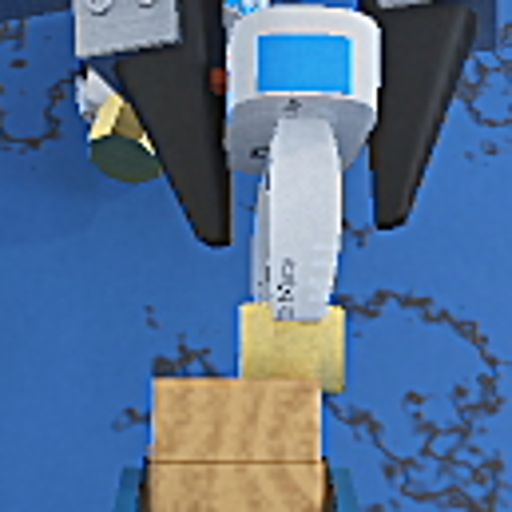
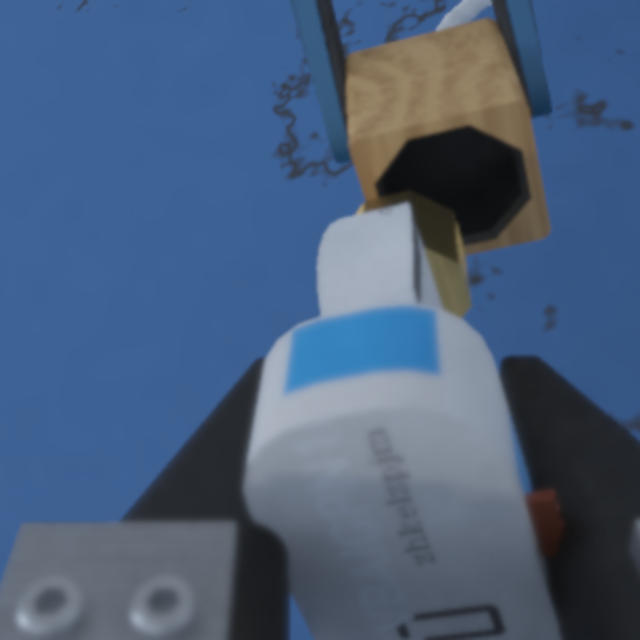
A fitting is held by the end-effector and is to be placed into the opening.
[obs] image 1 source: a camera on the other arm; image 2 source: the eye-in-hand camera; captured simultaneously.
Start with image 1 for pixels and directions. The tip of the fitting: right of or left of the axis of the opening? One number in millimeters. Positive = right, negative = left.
+8.0
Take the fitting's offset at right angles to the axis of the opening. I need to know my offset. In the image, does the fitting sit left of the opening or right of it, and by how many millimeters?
Right of it, 8.0 mm
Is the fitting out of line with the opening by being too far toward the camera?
No
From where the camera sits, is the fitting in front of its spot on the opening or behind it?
behind
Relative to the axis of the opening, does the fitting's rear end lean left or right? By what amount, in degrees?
right, 2.4 degrees
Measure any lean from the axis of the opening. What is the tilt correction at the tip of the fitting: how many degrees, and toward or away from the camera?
7.0° toward the camera
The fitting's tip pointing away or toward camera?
away
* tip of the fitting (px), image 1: [287, 394]
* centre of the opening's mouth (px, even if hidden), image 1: [234, 394]
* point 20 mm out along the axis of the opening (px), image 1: [233, 265]
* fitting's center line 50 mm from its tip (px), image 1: [296, 82]
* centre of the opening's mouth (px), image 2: [453, 191]
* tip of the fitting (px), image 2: [402, 240]
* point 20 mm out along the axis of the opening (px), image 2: [474, 294]
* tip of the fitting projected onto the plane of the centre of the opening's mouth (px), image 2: [402, 235]
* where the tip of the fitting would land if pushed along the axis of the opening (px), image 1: [288, 401]
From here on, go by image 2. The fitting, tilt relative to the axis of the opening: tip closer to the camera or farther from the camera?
farther
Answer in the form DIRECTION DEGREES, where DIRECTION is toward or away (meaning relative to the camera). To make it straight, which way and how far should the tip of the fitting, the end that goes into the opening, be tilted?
toward 6.9
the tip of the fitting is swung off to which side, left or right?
right
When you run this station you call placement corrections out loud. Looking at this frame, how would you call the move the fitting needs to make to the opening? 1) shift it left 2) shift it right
2
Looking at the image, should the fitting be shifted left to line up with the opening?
No
